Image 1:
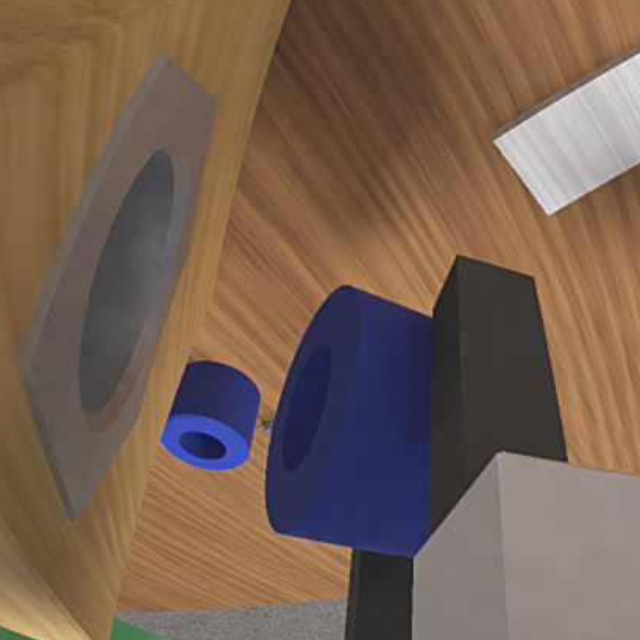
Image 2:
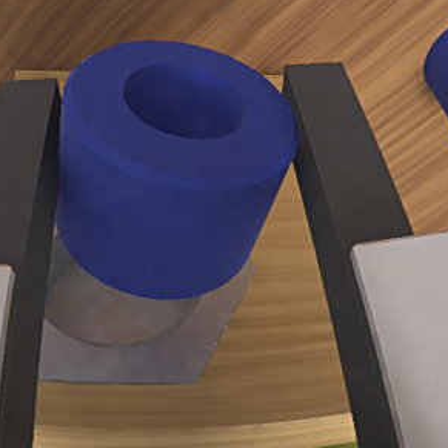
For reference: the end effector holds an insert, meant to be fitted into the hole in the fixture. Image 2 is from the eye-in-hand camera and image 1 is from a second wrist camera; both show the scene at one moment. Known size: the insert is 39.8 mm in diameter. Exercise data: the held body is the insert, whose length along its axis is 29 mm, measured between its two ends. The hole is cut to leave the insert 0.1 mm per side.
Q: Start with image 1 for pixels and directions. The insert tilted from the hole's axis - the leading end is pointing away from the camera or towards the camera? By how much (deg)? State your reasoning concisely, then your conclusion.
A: If it were straight, the insert would be seen about 96° from end-on
It's seen about 105° from end-on
Its tail end leans 105 - 96 = 9° away from the camera, so its leading end points towards the camera
So: 9 deg towards

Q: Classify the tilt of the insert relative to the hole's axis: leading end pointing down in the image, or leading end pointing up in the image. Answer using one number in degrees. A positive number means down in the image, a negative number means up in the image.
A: -3

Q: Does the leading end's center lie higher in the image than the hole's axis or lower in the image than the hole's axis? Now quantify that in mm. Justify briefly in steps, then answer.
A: Leading end at [304, 406], hole at [139, 286]
Gap along the axis ≈ 29.2 mm
Pushed straight in, it lands at [124, 356]
Its miss has a component of 71.1 px down in the image
Scale that way ≈ 6.75 px/mm
Offset = 71.1 / 6.75 = 10.5 mm
So: 10.5 mm lower

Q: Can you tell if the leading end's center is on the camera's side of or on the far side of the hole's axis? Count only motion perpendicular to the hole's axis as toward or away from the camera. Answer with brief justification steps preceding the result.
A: Image 1: leading end at [304, 406], hole at [139, 286]
Image 2: leading end at [156, 215], hole at [116, 268]
Let g be the gap along the axis, d the offset away from image 1's camera, and s the offset downward in image 1
s ≈ 10.5 mm
In image 1 it looks 28.8 mm out along the axis: 0.97 g + 0.24 d - 0.02 s = 28.8
In image 2 it looks 8.4 mm across the axis (right is positive): 0.81 d + 0.59 s = 8.4
Solving: g = 29.2 mm, d = 2.7 mm
So: far side

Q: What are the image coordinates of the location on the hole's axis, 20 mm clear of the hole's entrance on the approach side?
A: [265, 323]

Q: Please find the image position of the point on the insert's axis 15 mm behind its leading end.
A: [390, 431]

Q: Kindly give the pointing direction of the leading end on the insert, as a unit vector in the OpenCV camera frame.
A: [-0.84, -0.31, -0.45]

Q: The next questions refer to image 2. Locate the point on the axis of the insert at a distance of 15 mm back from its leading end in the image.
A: [170, 160]

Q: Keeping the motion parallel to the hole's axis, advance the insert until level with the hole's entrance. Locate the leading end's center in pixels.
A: [153, 289]

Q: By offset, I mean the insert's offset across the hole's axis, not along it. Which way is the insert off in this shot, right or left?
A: It's off to the right.

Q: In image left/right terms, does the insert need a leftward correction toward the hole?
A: Yes
